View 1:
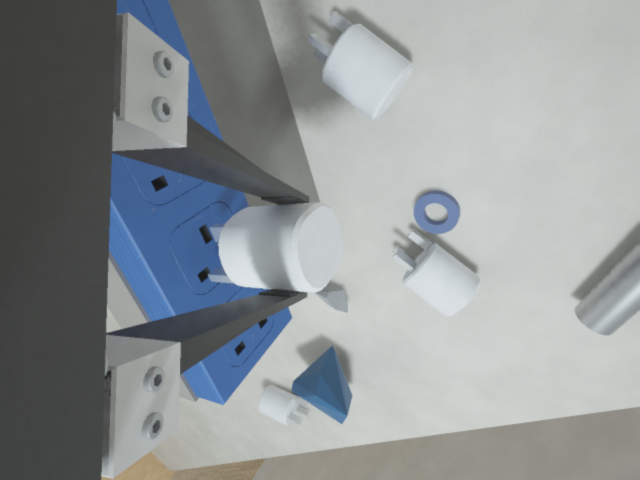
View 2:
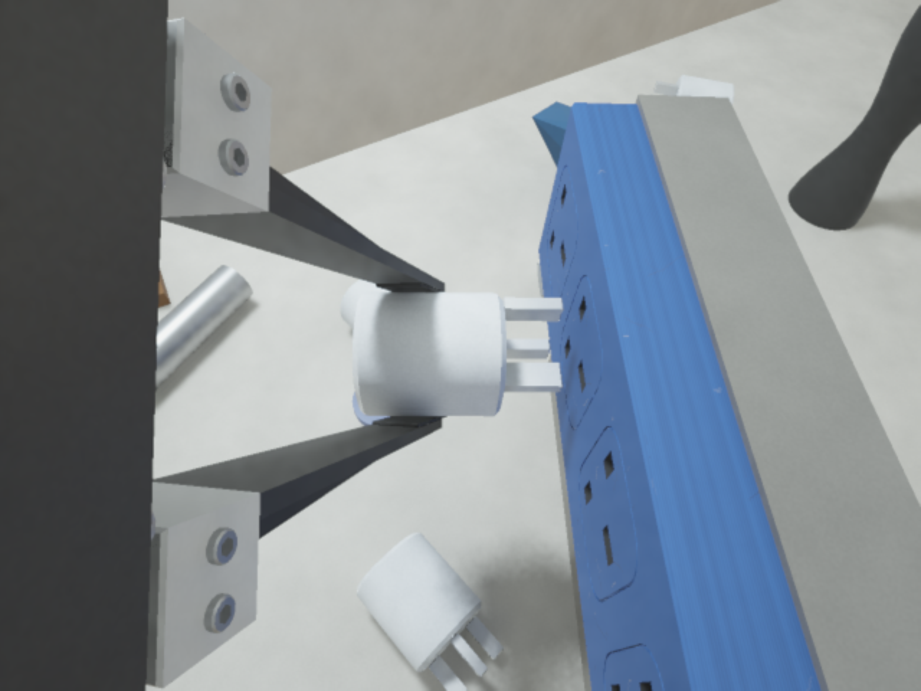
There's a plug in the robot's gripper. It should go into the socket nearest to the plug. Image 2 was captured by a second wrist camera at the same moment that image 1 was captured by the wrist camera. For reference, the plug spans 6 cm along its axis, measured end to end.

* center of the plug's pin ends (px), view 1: [220, 246]
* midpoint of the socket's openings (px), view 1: [211, 247]
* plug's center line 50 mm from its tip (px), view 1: [302, 246]
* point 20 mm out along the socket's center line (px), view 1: [240, 247]
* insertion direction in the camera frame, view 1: [-0.84, 0.00, 0.54]
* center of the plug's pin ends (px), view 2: [557, 356]
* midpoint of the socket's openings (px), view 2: [578, 354]
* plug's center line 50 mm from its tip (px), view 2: [394, 354]
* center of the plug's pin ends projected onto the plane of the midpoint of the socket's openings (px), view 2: [578, 356]
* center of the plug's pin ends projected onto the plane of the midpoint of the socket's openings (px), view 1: [211, 245]
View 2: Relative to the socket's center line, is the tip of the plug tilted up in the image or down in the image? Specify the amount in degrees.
0°
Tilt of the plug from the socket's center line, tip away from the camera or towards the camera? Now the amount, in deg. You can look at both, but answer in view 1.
0°
